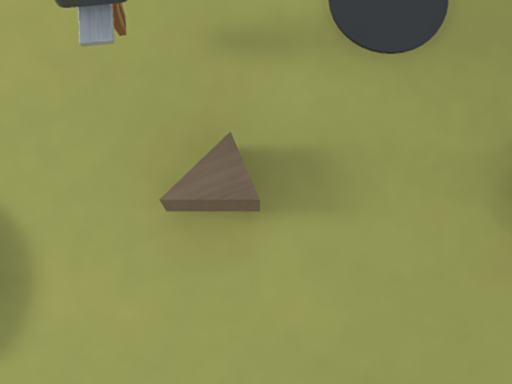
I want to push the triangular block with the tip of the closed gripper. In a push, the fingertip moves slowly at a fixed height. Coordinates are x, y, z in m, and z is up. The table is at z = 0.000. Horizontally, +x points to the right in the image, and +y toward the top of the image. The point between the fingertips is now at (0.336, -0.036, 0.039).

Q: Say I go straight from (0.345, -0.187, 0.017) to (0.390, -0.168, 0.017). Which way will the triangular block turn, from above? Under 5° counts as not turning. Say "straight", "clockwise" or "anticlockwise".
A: straight
